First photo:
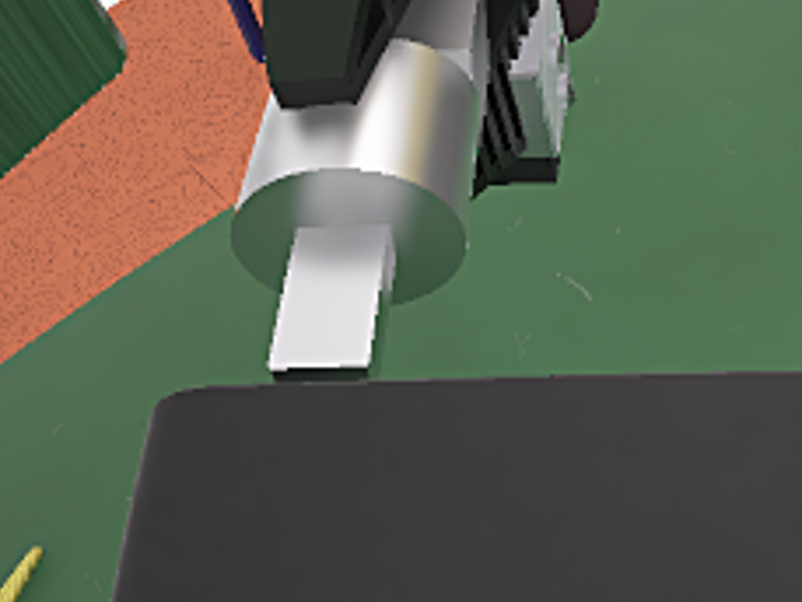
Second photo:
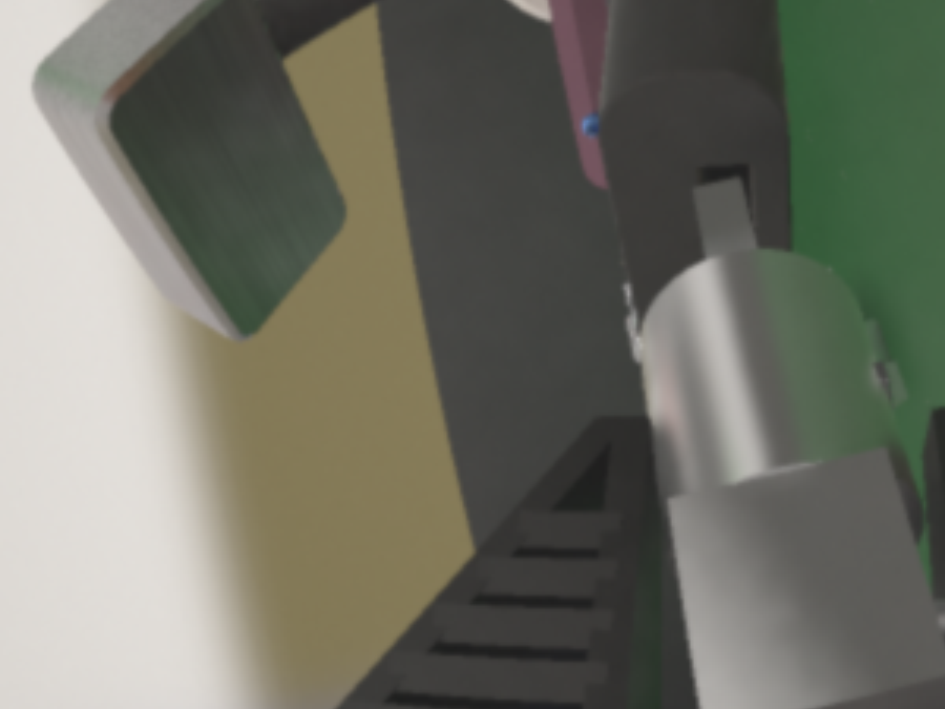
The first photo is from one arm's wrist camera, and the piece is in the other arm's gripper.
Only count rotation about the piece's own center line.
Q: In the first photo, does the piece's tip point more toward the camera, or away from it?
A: toward
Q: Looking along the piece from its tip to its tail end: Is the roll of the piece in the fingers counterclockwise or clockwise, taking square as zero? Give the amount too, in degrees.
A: clockwise, 7 deg
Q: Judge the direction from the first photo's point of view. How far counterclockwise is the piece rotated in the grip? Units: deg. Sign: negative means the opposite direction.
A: -7
